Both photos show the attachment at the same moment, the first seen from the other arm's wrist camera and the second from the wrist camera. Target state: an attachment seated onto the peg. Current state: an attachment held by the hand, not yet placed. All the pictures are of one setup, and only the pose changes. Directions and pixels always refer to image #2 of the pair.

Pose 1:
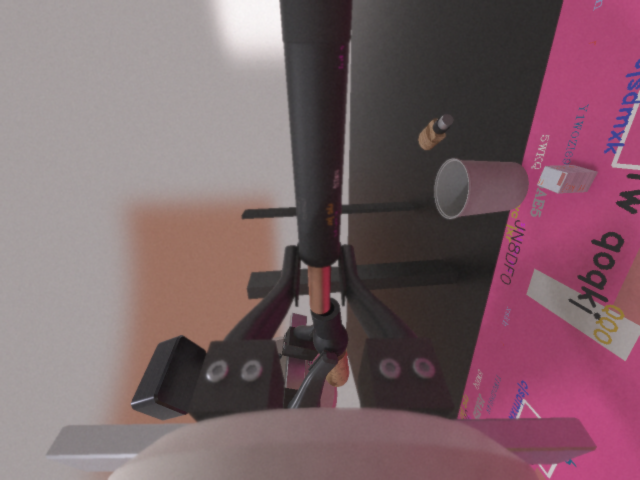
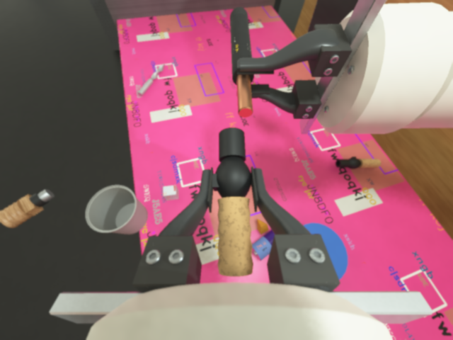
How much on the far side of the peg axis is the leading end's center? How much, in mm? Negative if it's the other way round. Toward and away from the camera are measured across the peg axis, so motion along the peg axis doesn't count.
2.3
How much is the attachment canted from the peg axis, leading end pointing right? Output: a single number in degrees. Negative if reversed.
0
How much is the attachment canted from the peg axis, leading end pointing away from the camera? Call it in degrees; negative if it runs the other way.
-7
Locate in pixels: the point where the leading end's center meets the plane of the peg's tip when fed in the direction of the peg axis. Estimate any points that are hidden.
(231, 116)
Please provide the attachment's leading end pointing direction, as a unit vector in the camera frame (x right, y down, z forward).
[-0.02, -0.95, 0.31]

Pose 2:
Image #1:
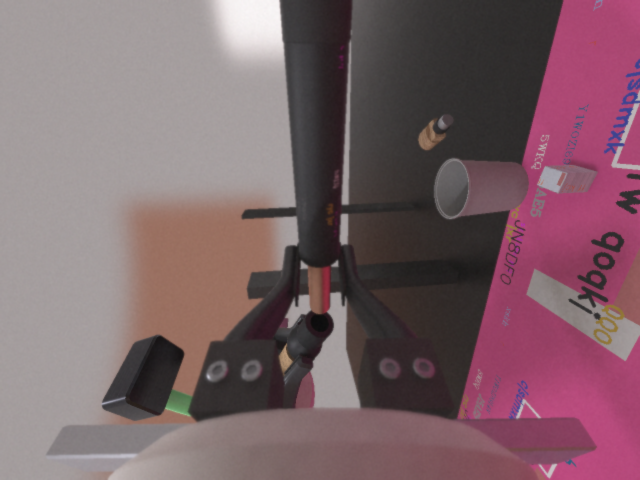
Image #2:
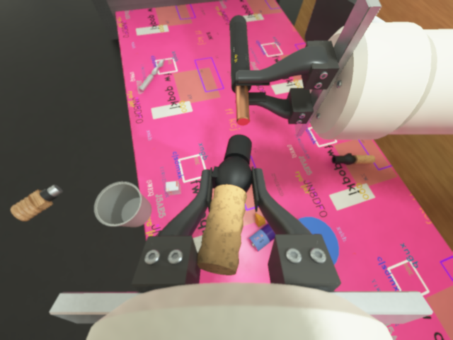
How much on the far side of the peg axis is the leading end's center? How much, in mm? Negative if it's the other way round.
-0.5
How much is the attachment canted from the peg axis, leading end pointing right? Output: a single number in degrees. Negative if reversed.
9
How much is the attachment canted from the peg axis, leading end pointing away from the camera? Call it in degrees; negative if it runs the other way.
19
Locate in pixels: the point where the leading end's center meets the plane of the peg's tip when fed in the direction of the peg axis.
(239, 121)
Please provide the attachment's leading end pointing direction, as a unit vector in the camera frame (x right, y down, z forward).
[0.17, -0.75, 0.64]

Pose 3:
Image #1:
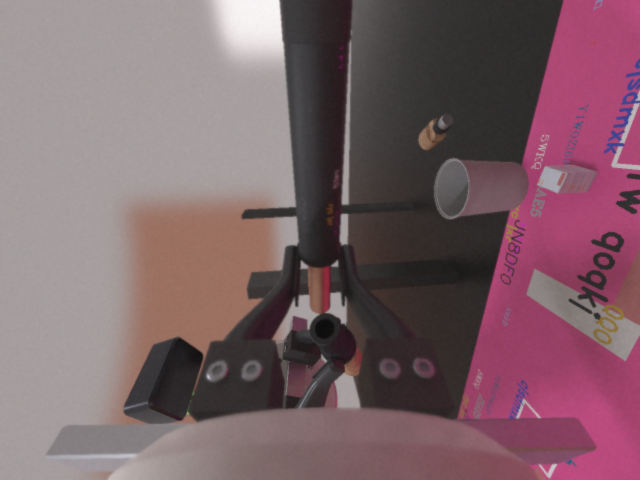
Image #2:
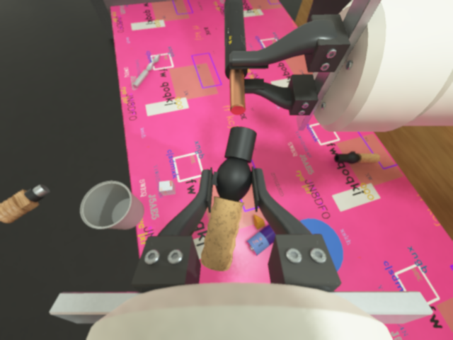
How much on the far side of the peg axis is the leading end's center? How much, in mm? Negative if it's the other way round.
2.4
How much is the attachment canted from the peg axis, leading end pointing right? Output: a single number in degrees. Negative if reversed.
14
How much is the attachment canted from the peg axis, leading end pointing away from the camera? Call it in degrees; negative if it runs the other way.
-15
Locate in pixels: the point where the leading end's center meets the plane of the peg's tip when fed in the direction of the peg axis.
(242, 112)
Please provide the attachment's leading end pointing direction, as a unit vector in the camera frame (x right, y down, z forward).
[0.21, -0.97, 0.10]

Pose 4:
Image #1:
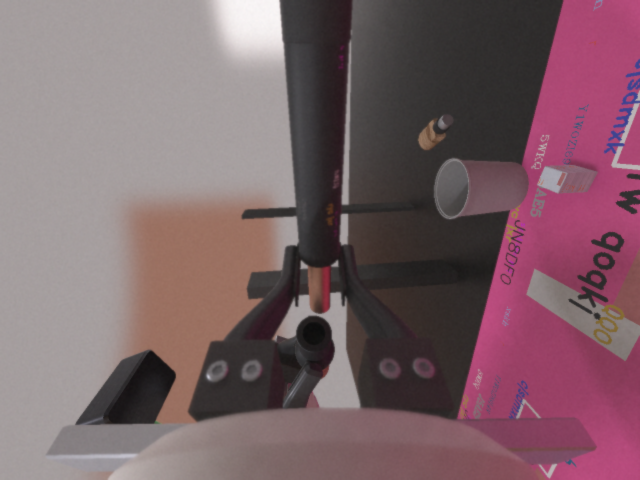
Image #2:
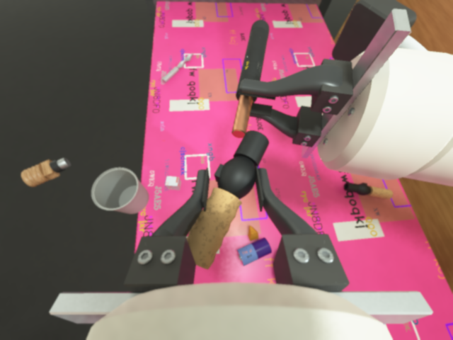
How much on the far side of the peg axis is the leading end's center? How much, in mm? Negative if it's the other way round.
-3.4
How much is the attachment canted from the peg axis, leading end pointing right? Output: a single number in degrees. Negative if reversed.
16
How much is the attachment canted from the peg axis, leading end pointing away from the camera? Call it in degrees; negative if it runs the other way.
0
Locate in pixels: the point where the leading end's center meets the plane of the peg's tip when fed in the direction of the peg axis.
(257, 134)
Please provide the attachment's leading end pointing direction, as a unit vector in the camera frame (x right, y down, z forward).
[0.46, -0.82, 0.33]
